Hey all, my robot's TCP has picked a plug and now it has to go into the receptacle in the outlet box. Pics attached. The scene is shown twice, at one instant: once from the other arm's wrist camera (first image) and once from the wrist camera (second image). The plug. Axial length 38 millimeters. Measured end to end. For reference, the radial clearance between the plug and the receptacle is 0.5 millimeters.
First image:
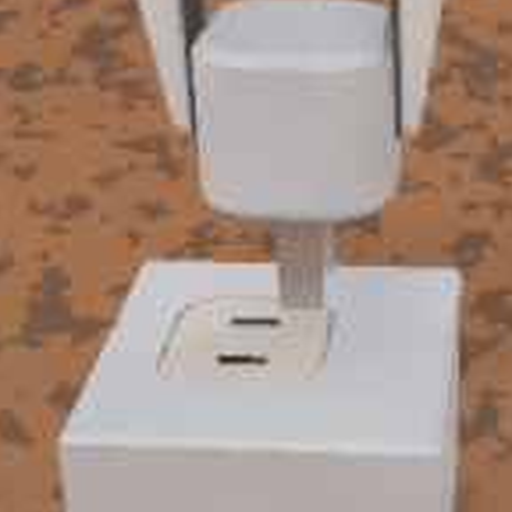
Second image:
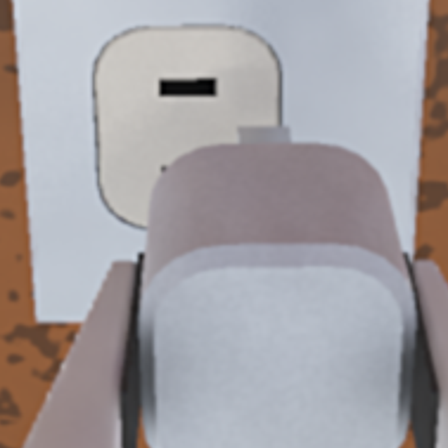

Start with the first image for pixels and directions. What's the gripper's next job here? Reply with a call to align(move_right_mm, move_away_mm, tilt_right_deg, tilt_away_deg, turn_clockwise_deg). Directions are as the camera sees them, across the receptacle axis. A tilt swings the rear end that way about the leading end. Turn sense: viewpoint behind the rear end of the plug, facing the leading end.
align(-9.0, 2.8, 0, 0, 0)
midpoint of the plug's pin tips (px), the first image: [307, 290]
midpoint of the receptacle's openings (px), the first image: [248, 340]
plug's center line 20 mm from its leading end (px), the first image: [302, 158]
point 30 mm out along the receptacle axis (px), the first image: [237, 146]
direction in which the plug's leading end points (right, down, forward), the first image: [-0.01, 0.84, 0.54]
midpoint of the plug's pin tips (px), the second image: [262, 175]
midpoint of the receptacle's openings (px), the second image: [188, 131]
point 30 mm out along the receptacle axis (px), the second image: [183, 263]
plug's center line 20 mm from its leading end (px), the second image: [269, 269]
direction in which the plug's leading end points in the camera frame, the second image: [-0.02, -0.37, 0.93]
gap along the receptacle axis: 9.1 mm
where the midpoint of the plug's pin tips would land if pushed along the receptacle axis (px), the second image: [260, 140]
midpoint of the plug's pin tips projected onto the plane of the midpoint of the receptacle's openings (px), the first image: [309, 346]

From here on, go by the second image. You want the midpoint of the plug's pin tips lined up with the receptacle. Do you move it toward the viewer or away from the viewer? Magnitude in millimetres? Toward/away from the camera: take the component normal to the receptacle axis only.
toward, 1.5 mm

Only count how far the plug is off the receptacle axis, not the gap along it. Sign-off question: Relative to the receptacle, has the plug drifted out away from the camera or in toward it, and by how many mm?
Out away from the camera, 1.5 mm
